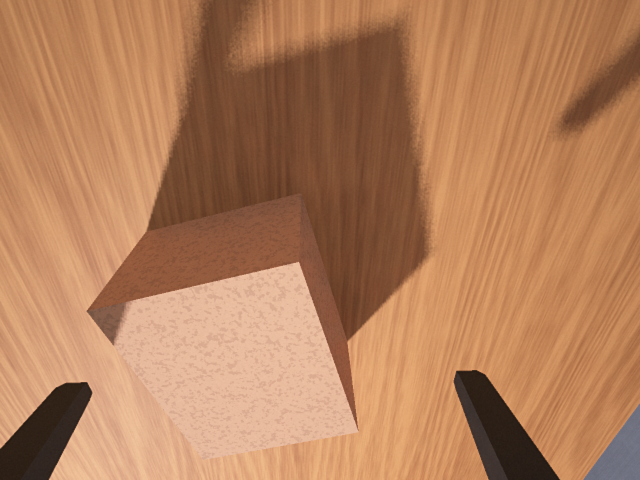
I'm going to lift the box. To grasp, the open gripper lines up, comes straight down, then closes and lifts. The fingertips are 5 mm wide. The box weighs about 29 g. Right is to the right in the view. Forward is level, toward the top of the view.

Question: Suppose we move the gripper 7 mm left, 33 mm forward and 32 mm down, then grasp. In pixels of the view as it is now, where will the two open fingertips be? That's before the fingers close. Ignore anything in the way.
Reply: (81, 204) and (411, 197)

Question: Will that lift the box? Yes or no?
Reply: No
